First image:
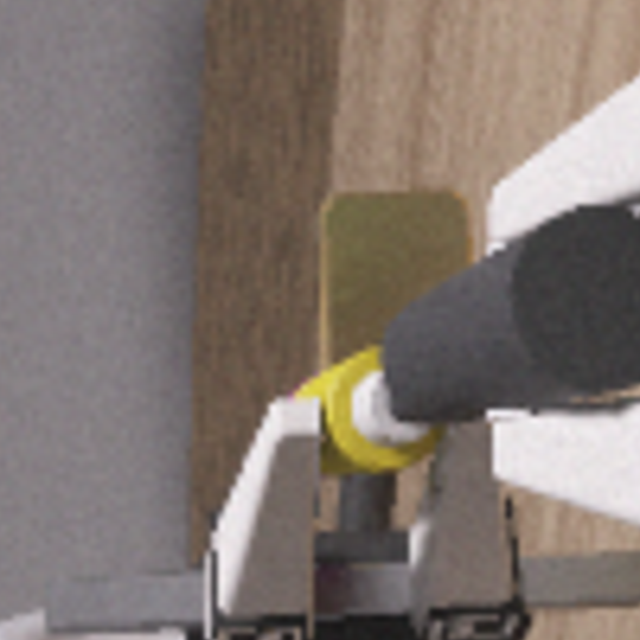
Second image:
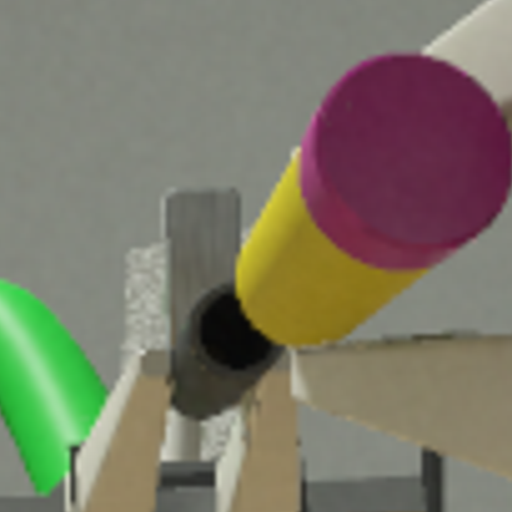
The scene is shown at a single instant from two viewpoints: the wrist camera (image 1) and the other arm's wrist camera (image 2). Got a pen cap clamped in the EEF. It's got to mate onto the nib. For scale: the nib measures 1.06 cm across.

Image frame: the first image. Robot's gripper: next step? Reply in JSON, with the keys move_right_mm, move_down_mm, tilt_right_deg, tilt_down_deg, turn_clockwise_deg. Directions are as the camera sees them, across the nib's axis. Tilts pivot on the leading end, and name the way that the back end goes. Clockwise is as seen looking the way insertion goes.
{"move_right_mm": 0.2, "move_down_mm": 3.6, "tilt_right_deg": 0, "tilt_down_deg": 0, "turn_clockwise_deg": 0}
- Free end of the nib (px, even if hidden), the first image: (418, 399)
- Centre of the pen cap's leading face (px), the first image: (443, 359)
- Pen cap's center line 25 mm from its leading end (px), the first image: (500, 337)
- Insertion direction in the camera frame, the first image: [-0.22, 0.00, 0.98]
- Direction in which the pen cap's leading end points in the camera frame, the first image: [-0.22, 0.00, 0.98]
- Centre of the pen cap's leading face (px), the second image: (237, 330)
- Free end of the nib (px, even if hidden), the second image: (278, 311)
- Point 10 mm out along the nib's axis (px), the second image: (267, 324)
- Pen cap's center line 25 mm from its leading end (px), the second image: (218, 356)
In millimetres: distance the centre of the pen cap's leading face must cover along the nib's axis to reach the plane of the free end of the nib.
Unclear from this far: roughly 9 to 29 mm. A closer look would help.
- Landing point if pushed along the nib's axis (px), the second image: (252, 310)
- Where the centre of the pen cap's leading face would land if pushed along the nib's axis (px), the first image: (416, 370)
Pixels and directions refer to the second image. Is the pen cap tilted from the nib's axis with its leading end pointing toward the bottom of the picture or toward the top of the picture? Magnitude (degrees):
0.0 deg
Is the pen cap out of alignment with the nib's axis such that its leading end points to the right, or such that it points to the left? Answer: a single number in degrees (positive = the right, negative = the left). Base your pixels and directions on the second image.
0.0
